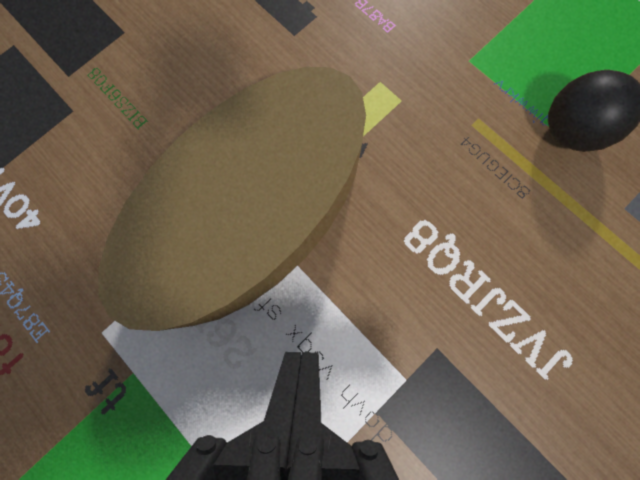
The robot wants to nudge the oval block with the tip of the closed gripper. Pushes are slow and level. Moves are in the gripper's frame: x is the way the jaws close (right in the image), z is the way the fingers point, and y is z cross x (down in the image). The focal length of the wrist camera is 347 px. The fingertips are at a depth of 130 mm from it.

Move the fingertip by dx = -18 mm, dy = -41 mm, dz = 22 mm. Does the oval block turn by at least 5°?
No.
